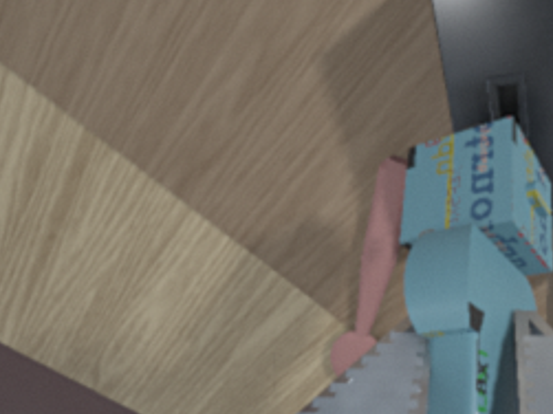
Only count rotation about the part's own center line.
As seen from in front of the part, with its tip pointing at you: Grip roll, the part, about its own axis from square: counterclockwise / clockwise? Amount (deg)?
Clockwise, 27°
